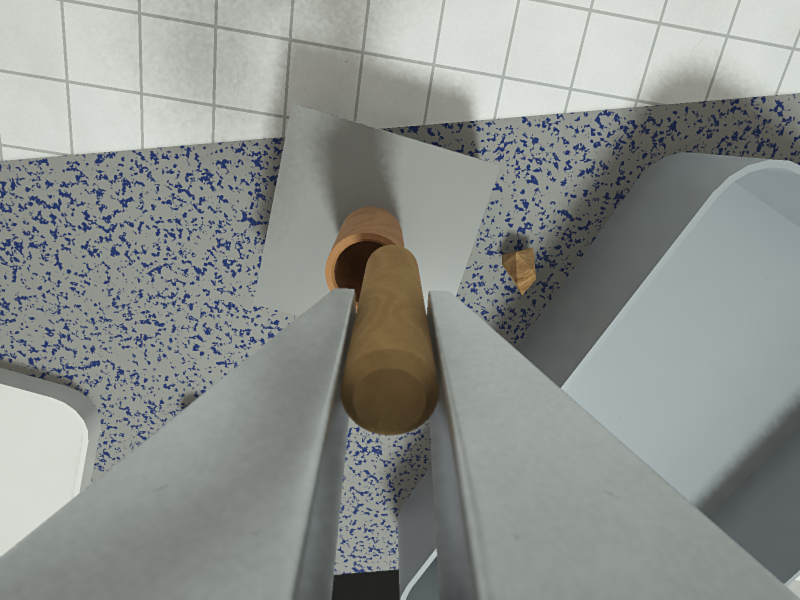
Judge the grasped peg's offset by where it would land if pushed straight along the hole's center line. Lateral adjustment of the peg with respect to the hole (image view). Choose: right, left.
Left
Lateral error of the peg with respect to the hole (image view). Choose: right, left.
Right
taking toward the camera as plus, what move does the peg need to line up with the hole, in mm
-1.9 mm
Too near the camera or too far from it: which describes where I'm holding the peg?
Too near the camera.
